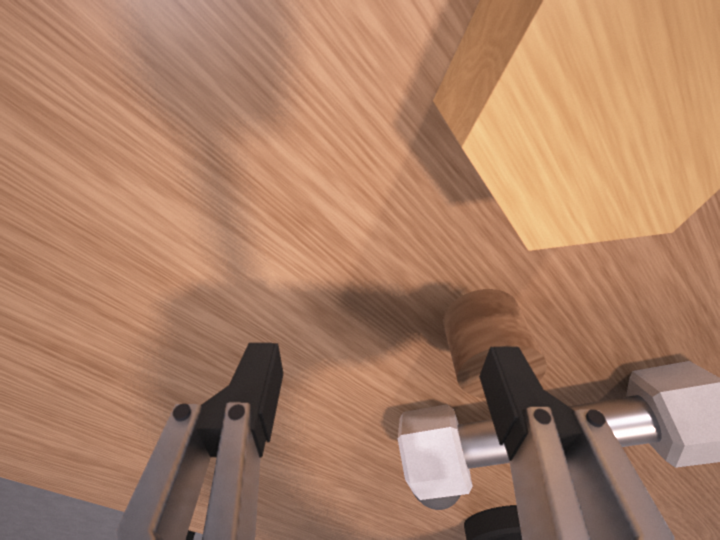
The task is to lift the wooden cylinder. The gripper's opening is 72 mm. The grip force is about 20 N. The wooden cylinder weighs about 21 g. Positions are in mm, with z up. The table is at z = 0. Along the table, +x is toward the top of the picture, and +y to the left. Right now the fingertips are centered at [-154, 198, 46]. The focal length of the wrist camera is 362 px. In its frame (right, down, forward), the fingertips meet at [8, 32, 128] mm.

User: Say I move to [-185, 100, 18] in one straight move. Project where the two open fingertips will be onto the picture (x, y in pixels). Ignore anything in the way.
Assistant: [511, 353] and [664, 356]

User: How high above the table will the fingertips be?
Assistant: 18 mm

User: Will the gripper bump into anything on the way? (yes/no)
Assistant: yes
